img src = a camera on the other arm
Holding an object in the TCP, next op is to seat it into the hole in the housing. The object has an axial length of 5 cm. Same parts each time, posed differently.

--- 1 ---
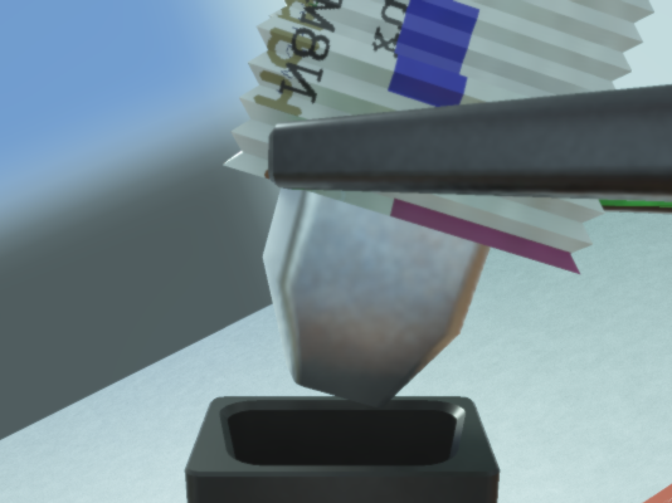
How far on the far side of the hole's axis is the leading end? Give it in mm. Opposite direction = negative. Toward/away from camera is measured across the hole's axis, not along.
+4.5
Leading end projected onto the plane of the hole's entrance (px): (338, 416)
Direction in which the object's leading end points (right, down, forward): [-0.29, 0.89, 0.34]

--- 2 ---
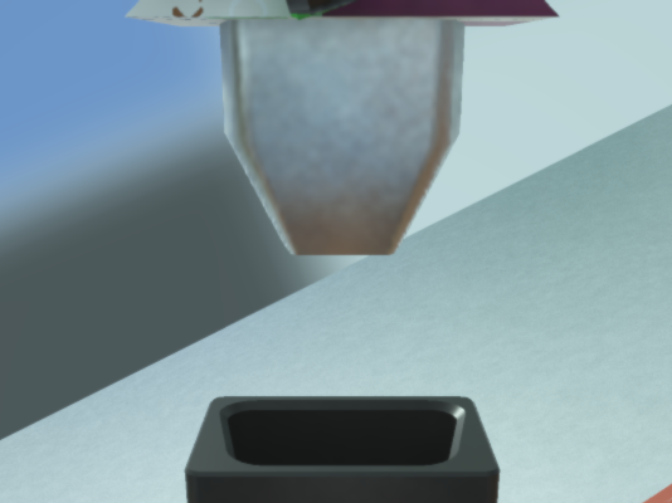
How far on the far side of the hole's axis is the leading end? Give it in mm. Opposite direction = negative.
0.0
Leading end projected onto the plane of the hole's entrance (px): (342, 430)
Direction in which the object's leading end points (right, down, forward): [0.00, 0.92, 0.40]

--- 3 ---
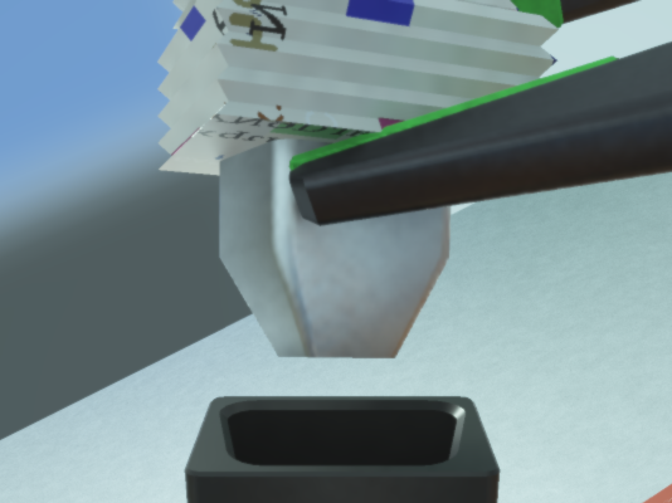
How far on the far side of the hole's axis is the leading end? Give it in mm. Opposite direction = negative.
+2.2
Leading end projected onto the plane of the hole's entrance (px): (341, 423)
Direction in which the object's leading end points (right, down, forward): [-0.01, 0.99, 0.10]

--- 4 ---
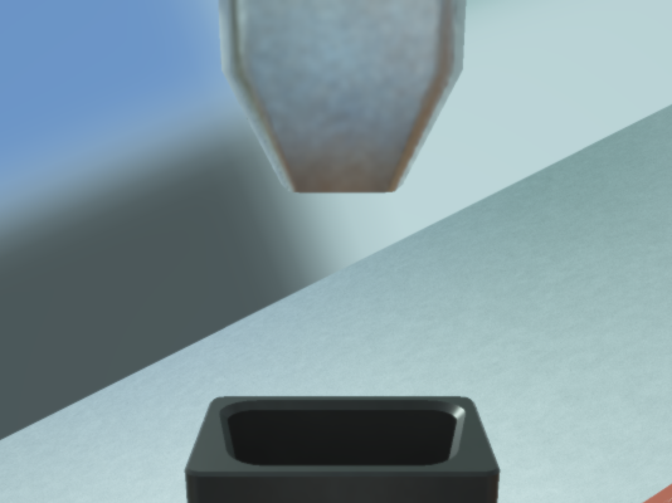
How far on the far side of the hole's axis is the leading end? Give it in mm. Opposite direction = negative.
0.0
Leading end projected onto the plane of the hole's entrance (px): (342, 430)
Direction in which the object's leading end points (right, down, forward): [0.00, 0.92, 0.40]

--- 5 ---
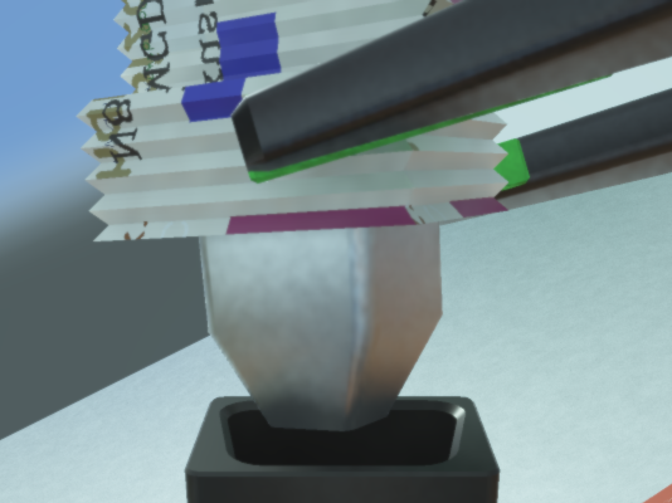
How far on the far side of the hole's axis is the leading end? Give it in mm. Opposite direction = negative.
-0.1
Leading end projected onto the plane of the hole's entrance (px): (323, 430)
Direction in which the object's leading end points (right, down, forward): [0.07, 0.96, 0.27]

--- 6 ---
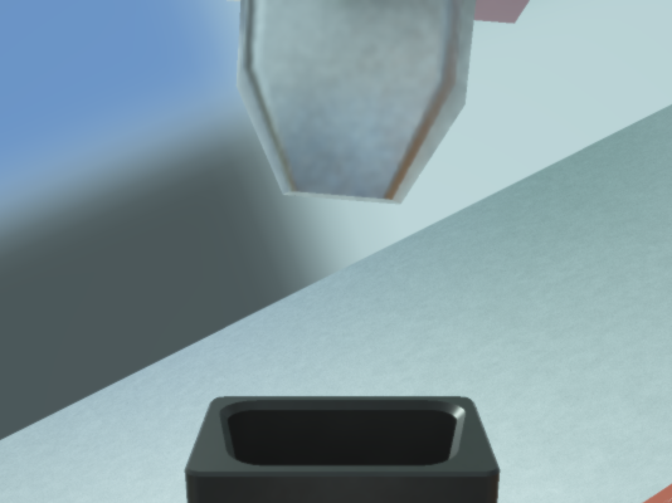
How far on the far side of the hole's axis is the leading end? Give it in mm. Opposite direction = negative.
+2.2
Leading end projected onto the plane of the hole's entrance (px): (341, 423)
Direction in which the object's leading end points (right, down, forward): [-0.08, 0.97, 0.21]

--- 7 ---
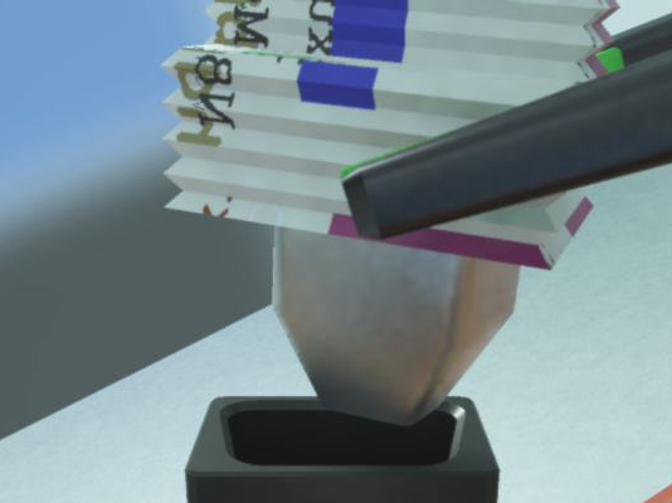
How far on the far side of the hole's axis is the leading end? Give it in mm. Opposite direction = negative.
-2.2
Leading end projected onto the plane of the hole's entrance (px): (375, 437)
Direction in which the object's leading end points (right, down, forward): [-0.07, 0.88, 0.46]

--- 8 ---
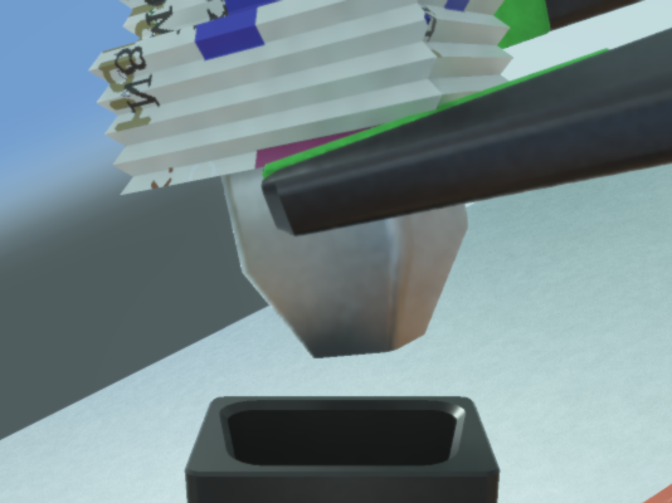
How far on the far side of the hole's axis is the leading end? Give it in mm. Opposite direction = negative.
+5.2
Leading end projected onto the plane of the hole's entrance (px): (363, 414)
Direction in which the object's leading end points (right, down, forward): [0.19, 0.93, 0.31]
